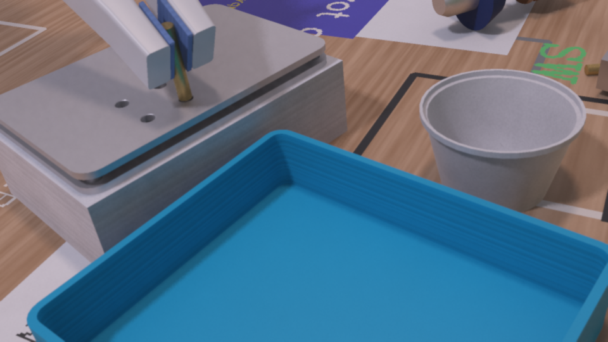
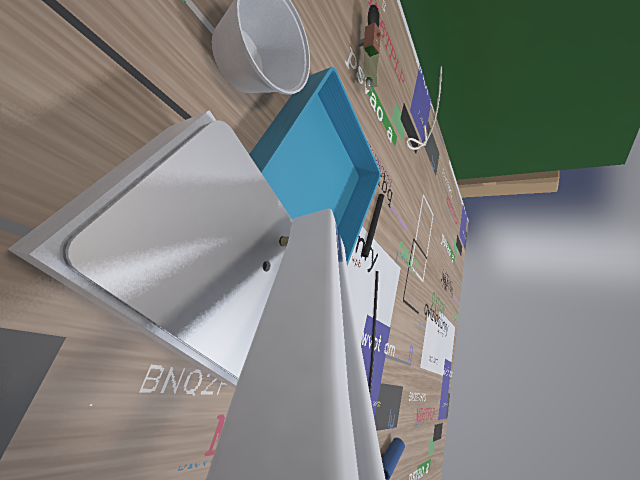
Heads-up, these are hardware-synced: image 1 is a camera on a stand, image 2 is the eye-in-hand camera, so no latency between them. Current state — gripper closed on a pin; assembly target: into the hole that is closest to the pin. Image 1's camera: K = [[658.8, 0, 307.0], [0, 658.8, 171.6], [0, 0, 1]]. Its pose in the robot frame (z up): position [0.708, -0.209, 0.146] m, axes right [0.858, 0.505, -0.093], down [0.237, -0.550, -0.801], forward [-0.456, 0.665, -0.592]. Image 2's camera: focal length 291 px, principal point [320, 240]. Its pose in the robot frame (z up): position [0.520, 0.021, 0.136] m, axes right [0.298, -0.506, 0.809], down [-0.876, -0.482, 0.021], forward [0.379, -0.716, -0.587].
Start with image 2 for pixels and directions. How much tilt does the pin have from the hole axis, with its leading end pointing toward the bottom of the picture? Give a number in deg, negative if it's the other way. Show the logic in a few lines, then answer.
Leading end at [283, 241]
10 mm back along its center line: [300, 241]
If it were straight, that would be at [299, 241]
The difference has a component of 0.0 px toward the bottom of the picture
At about 2.16 px/mm, that's 0.0 / 2.16 = 0.0 mm
Its back end leans asin(0.0 / 10) = 0° that way
Answer: 0

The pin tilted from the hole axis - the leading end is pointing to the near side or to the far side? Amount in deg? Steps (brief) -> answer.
If it were straight, the pin would be seen about 47° from end-on
It's seen about 52° from end-on
Its back end leans 52 - 47 = 5° to the far side, so its leading end points to the near side
Answer: 5° to the near side
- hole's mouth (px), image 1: [185, 98]
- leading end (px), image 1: [185, 97]
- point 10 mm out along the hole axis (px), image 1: [179, 71]
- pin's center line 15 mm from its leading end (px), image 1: [175, 58]
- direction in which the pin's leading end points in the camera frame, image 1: [0.10, 0.74, 0.66]
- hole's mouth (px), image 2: [282, 241]
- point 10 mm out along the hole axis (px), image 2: [298, 241]
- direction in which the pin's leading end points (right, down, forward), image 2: [-0.86, -0.02, 0.51]
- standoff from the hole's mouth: 0.3 mm
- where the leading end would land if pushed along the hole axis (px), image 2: [282, 241]
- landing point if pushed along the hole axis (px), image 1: [185, 98]

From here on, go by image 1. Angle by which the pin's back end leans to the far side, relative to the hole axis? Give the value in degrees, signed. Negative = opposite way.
-5

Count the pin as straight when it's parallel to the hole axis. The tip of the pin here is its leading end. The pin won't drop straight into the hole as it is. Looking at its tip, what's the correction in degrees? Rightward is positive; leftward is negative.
-2°
